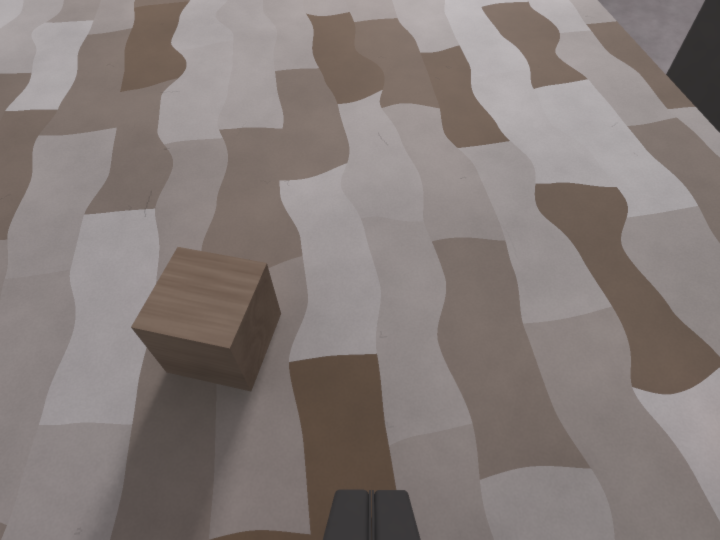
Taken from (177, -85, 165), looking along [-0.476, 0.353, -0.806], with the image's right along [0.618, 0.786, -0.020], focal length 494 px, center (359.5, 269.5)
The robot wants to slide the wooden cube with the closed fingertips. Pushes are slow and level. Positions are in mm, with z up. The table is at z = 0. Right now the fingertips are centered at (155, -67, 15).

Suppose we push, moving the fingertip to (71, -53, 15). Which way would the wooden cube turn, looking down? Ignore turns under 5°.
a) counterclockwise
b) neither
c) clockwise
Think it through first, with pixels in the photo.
The push goes from (371, 505) to (260, 286).
In the photo, it goes mostly up.
The center of mass is at (214, 319).
The push's line passes right of the center of mass.
Pushing up, right of the center of mass, turns it counterclockwise.
Answer: a
